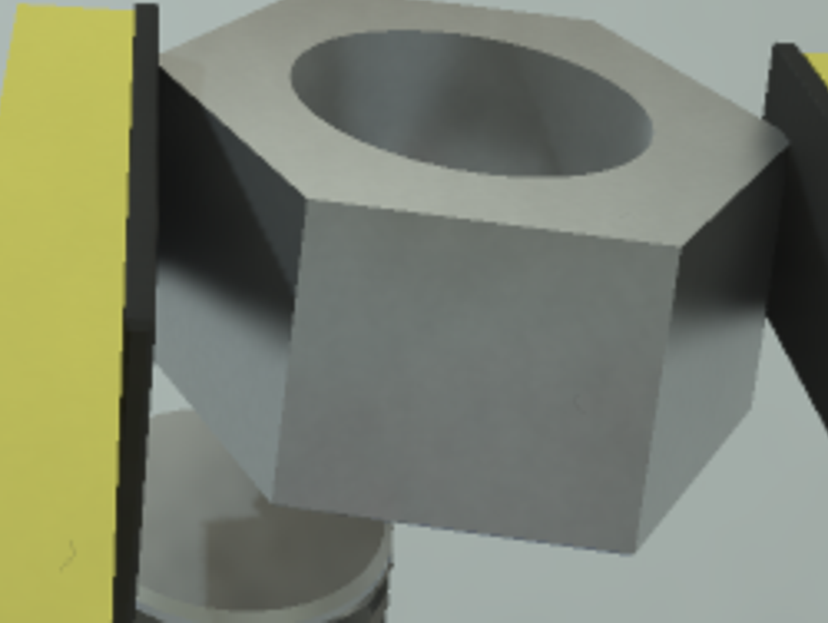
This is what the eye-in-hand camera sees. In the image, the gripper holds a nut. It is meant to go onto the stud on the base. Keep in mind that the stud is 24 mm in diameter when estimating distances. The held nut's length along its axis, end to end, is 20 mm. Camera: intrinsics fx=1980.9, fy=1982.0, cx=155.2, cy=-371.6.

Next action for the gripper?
Swing the nut's back end 3.6° to the near side, pivoting on its bottom. Move the nut 13.3 mm left and 5.3 mm to the near side. Then guide it straight on.

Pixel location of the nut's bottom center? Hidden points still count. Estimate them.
(433, 369)

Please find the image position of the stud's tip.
(229, 501)

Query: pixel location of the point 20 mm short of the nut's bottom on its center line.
(468, 103)

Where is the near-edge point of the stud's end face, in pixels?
(211, 608)

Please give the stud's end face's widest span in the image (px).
311 px

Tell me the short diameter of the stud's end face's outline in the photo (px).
200 px

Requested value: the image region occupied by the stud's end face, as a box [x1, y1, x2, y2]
[74, 407, 384, 611]

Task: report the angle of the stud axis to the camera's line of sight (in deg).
53.7°

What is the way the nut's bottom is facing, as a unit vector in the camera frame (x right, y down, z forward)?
[-0.10, 0.98, 0.16]

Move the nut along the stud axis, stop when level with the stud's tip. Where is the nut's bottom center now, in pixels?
(421, 482)
